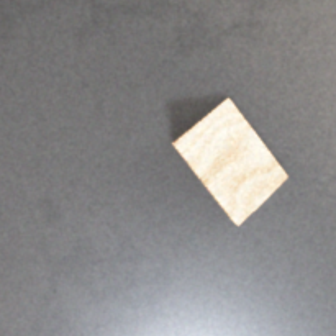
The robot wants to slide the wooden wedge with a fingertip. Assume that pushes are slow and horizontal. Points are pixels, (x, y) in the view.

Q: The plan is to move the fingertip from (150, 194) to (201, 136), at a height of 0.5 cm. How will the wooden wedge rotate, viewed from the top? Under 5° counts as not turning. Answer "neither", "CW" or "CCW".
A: CW
